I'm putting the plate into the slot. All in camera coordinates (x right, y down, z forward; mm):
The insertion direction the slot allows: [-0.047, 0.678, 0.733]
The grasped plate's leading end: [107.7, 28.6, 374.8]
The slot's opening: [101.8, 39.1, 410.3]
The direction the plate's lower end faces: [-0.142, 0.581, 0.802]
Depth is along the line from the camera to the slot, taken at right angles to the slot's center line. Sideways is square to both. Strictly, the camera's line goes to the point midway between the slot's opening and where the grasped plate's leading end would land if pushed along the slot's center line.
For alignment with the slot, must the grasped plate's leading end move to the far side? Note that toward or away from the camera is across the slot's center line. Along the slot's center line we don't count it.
yes
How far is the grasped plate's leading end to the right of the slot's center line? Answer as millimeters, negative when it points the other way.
11.1
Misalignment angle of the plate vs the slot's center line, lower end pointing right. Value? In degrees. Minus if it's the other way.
-8
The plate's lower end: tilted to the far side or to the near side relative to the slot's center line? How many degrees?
4° to the far side
